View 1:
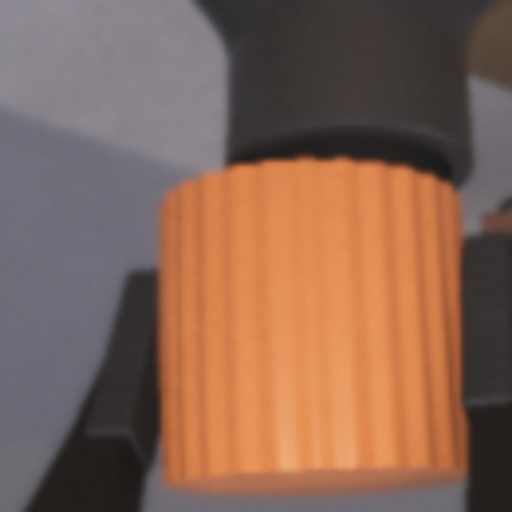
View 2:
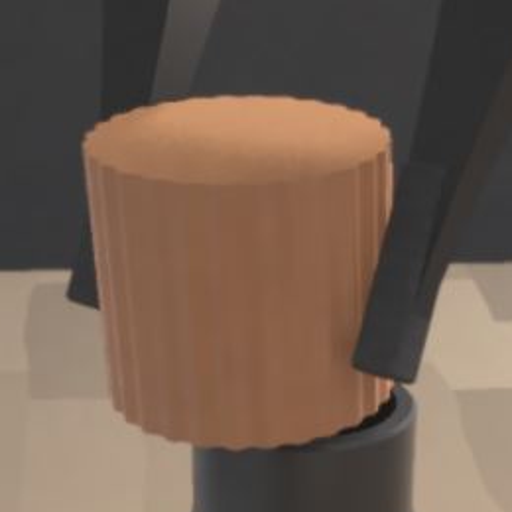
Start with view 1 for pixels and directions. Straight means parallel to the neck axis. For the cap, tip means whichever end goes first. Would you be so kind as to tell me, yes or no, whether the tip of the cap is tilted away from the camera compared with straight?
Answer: No
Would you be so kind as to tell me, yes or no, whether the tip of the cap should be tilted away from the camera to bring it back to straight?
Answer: Yes
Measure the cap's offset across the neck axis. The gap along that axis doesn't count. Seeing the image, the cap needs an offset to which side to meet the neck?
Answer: The right
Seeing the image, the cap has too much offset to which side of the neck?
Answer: The left
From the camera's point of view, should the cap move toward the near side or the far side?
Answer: Toward the near side.
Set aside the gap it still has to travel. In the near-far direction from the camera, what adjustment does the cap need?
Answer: Move it nearer the camera.
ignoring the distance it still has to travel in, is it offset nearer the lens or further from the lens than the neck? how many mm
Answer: further from the lens, 4.5 mm
